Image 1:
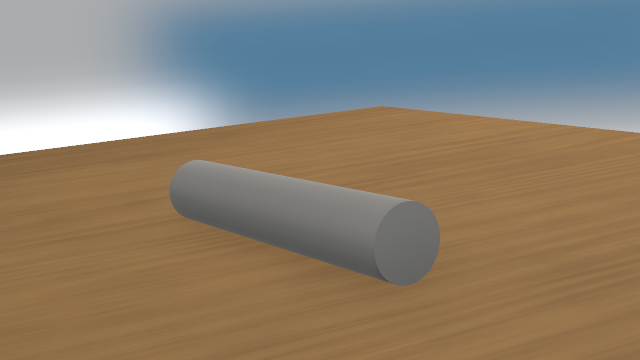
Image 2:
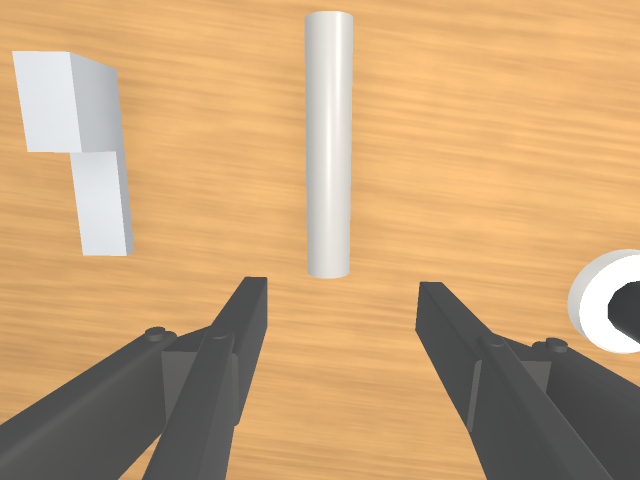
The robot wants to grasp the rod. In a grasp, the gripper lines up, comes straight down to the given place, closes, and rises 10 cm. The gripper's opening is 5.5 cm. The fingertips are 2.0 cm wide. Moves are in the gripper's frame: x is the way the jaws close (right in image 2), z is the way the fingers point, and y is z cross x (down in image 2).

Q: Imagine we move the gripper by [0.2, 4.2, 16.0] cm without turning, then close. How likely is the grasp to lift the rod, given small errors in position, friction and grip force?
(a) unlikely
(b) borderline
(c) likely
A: a

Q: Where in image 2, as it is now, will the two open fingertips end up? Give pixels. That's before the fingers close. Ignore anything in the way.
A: [296, 272] and [366, 274]

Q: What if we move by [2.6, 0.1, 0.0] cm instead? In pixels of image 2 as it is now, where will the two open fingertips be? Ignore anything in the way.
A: [337, 307] and [486, 311]

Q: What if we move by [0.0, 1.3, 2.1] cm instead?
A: [274, 311] and [402, 315]

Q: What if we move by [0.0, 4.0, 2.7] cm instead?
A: [275, 360] and [395, 364]

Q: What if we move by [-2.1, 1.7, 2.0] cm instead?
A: [224, 320] and [353, 324]
